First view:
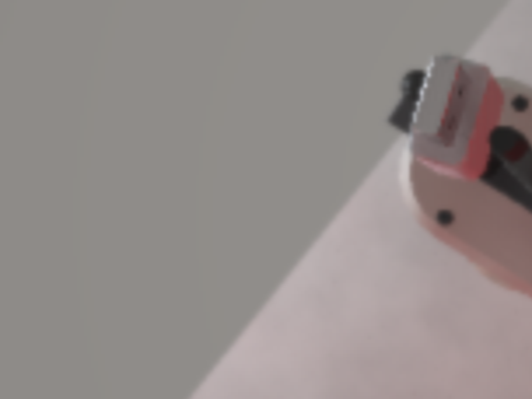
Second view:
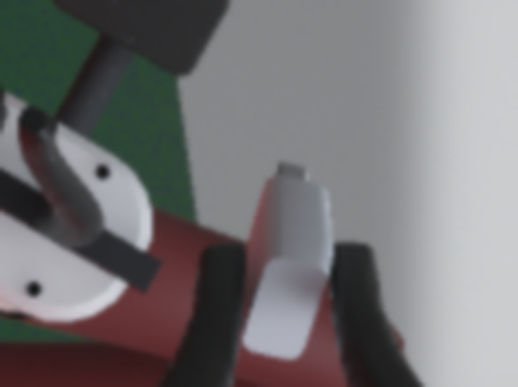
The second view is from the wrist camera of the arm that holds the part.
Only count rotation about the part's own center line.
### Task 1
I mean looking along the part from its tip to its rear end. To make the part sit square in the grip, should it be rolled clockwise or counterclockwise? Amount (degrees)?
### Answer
clockwise, 16°
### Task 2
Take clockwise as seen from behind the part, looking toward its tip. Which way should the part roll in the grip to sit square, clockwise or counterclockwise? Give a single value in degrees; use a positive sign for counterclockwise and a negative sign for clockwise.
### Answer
16
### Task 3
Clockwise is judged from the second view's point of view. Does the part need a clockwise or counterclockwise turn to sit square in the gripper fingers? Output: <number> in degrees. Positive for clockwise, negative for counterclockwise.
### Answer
-16
